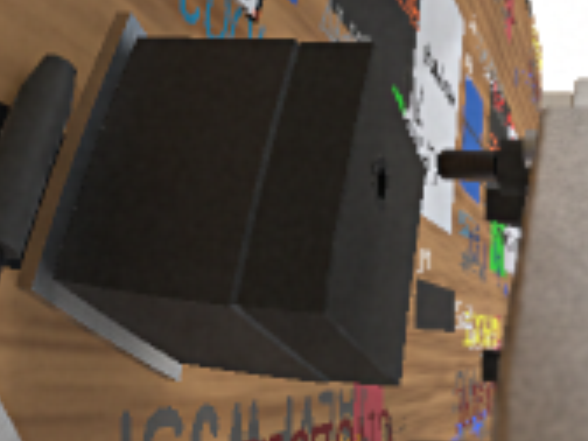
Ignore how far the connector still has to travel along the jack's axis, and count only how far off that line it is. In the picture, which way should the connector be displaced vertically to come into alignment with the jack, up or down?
Down
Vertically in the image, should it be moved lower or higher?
Lower
